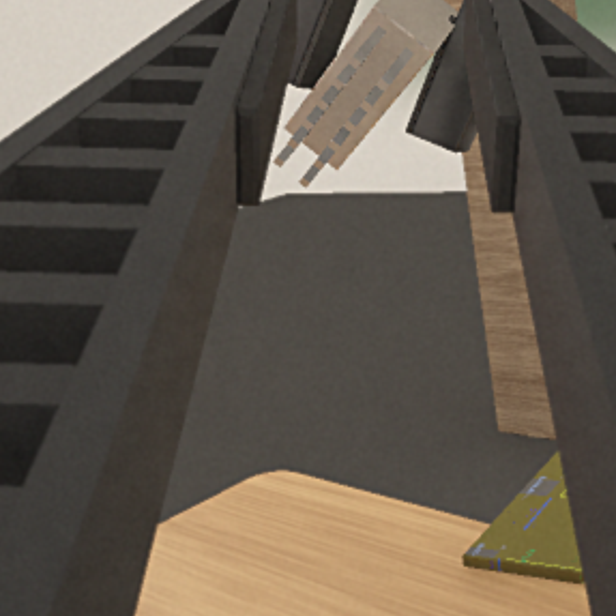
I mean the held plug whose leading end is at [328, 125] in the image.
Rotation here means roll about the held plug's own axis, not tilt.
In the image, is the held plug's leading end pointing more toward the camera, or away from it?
toward

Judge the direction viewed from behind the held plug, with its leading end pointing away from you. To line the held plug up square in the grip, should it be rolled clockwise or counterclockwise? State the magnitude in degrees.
clockwise, 21°

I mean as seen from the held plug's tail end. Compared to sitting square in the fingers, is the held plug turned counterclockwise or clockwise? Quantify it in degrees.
counterclockwise, 21°

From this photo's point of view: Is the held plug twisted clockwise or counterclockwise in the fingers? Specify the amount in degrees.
clockwise, 21°
